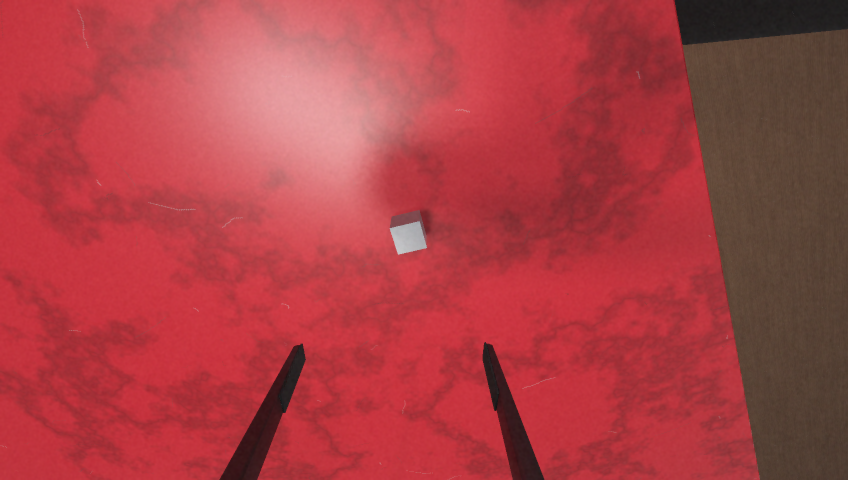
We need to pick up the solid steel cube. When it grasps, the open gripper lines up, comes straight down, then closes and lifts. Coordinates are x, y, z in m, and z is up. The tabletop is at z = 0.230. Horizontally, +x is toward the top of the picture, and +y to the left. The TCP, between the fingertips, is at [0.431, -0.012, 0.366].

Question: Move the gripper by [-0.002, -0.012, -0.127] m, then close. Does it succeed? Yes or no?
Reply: Yes

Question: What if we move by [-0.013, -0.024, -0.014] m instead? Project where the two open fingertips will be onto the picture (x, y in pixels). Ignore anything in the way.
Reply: [364, 349] and [522, 348]

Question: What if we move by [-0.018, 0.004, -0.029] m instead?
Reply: [317, 338] and [464, 337]

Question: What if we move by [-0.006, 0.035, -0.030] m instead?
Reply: [257, 319] and [408, 318]

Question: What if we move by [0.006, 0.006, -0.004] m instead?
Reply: [292, 336] and [470, 335]
